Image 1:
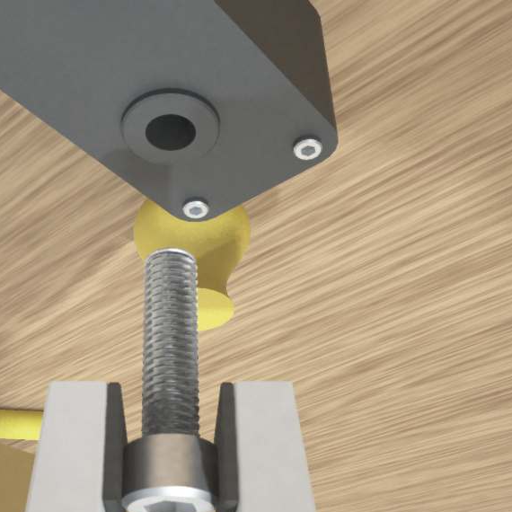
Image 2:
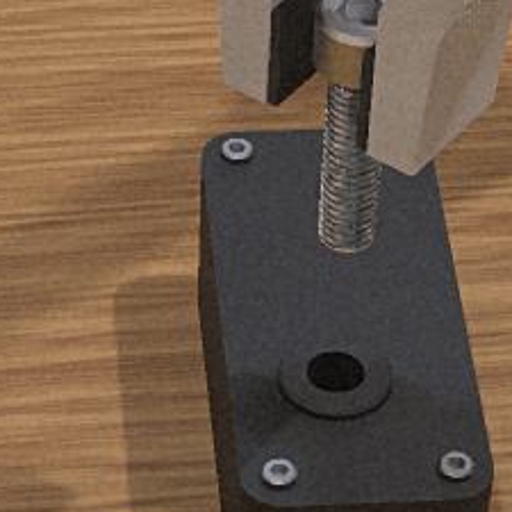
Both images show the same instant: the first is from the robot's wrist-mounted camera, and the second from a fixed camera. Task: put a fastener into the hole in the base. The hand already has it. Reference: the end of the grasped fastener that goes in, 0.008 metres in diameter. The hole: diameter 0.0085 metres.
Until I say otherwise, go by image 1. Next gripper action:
It's lined up and straight, so slide it straight in.
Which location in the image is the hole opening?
(170, 132)
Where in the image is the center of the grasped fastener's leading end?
(170, 261)
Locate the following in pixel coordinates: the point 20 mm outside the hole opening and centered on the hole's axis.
(170, 228)
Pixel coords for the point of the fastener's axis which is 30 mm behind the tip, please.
(170, 450)
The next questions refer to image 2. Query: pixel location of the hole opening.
(335, 372)
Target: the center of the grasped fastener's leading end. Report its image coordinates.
(346, 234)
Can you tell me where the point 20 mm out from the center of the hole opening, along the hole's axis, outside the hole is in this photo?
(343, 268)
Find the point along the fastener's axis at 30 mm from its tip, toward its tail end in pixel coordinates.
(360, 59)
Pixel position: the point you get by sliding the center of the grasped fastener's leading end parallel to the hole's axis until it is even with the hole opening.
(335, 372)
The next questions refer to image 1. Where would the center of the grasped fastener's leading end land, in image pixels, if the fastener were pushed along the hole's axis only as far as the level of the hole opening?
(170, 133)
